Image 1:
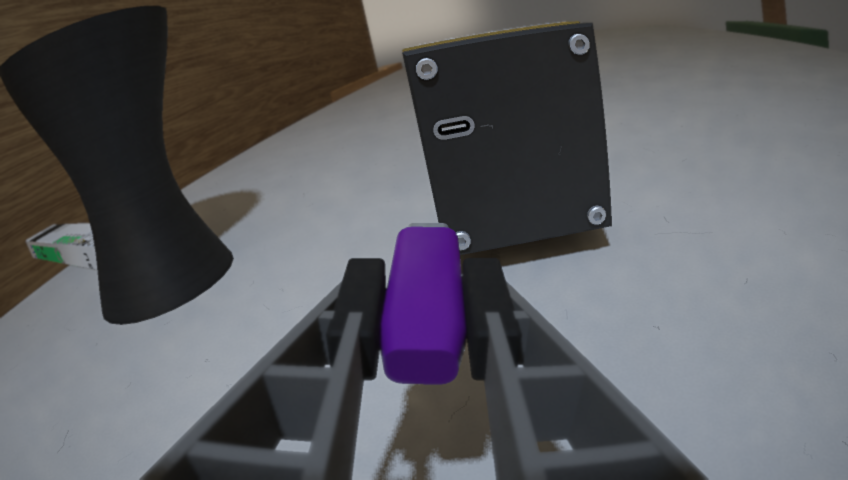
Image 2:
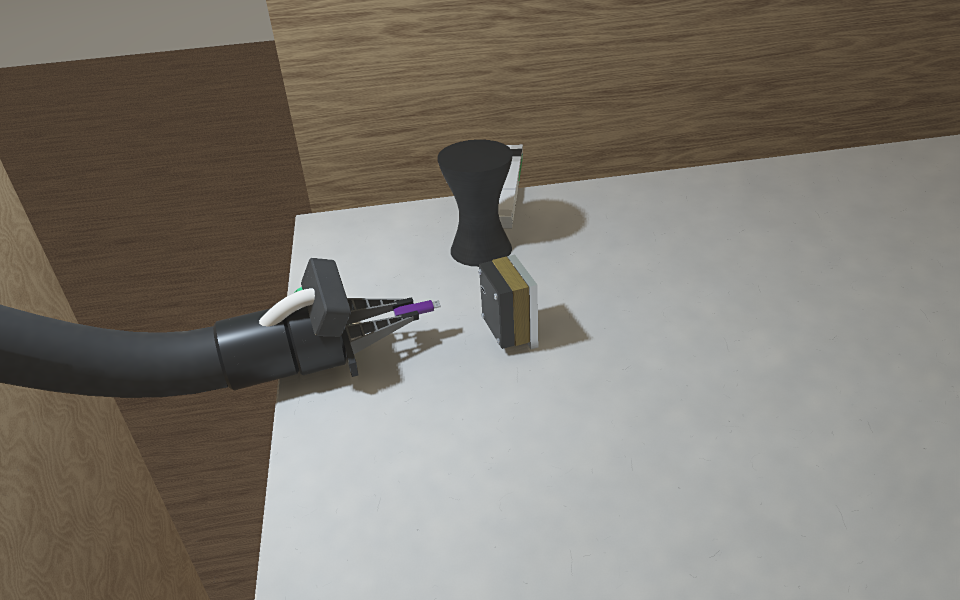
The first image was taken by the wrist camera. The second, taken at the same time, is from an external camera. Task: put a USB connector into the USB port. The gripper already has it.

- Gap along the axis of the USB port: 40 mm
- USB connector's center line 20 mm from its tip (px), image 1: (425, 275)
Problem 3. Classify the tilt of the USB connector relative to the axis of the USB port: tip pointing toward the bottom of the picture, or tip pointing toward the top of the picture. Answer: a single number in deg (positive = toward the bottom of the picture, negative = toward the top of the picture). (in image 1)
0.4
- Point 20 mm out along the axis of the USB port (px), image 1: (459, 144)
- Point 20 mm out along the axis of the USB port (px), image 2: (462, 294)
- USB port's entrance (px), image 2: (483, 289)
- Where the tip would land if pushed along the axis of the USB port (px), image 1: (427, 171)
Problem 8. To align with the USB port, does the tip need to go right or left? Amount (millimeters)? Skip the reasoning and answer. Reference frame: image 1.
Right, 7 mm
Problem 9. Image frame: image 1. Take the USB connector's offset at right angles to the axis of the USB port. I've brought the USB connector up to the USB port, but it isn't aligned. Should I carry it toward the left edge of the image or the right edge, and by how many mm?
The right edge, 7 mm
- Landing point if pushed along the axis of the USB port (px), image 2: (480, 293)
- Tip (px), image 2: (439, 303)
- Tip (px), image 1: (428, 228)
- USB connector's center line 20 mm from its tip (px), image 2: (419, 308)
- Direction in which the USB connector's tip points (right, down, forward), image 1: [0.03, -0.41, 0.91]
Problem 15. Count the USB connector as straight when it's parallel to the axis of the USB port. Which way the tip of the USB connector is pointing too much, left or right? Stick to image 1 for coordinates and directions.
It points too much to the right.
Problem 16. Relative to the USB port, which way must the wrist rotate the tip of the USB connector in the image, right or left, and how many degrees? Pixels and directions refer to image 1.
Left, 1.6 degrees
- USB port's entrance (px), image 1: (453, 127)
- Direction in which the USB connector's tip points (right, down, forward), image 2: [0.95, -0.21, 0.22]
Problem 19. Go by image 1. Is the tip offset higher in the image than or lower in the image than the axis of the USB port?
Lower
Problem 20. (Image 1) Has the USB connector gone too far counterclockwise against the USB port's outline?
No
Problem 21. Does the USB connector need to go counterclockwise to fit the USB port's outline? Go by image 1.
Yes
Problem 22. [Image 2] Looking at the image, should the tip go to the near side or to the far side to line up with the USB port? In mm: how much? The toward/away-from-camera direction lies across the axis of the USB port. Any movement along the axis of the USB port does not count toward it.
Near side, 14 mm
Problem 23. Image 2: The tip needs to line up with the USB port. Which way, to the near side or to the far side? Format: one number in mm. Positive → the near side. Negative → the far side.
14
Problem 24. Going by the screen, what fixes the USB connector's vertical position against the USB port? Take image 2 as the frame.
Bring it higher
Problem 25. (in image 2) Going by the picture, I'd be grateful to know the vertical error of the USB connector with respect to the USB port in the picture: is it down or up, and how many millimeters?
Down, 3 mm
